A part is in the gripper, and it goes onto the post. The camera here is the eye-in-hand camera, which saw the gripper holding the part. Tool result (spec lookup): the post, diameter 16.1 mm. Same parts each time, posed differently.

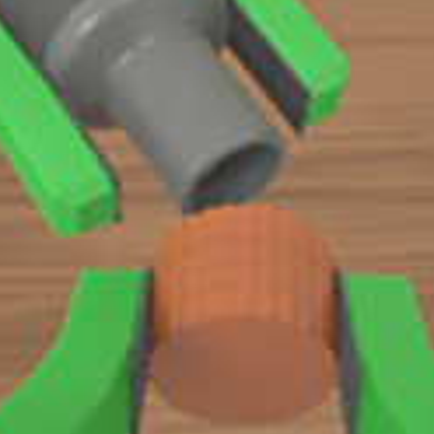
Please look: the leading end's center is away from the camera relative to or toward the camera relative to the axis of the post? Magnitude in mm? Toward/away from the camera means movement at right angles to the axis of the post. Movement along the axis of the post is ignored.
toward, 3.1 mm
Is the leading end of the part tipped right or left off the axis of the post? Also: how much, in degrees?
right, 26°
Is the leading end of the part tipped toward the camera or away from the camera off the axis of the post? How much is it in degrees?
away, 24°
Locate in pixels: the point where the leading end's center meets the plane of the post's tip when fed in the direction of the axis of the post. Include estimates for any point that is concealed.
(195, 195)
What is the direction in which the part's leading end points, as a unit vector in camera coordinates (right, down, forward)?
[0.02, -0.70, 0.71]

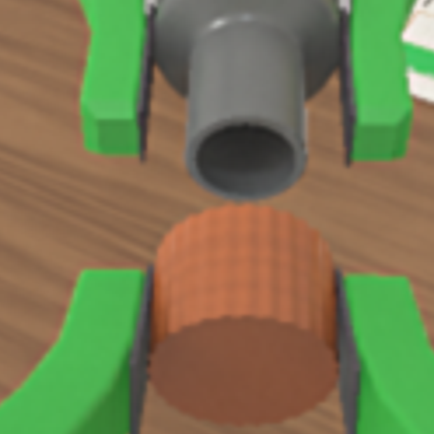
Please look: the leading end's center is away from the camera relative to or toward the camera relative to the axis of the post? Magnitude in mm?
0.0 mm
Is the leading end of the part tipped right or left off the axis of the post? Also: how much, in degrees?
0°
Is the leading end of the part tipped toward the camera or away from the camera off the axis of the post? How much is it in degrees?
0°
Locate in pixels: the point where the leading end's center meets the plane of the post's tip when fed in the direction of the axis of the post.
(245, 160)
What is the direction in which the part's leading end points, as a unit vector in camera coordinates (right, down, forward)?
[0.02, -0.70, 0.71]

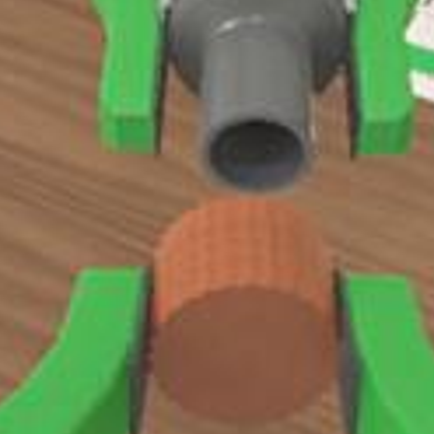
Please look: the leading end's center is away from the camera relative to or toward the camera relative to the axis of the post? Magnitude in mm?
toward, 4.0 mm
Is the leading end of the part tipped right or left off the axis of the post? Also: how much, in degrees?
left, 2°
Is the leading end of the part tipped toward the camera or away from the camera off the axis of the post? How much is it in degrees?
away, 11°
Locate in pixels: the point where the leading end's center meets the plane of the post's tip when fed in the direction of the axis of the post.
(243, 133)
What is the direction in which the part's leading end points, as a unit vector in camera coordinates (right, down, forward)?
[-0.02, -0.56, 0.83]

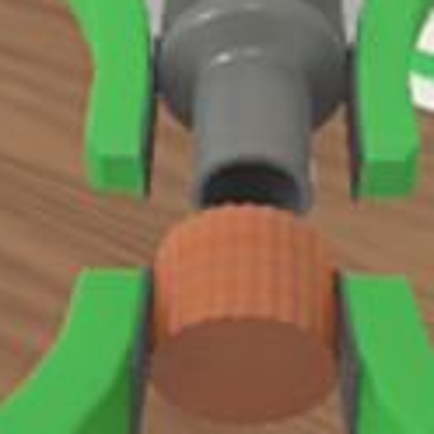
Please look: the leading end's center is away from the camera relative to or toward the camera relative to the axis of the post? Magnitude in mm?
toward, 2.4 mm
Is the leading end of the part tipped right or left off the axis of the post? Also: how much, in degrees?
0°
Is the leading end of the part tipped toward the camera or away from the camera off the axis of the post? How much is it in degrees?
0°
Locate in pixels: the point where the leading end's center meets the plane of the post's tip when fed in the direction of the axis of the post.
(245, 185)
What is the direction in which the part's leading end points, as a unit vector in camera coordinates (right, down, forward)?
[0.02, -0.70, 0.71]
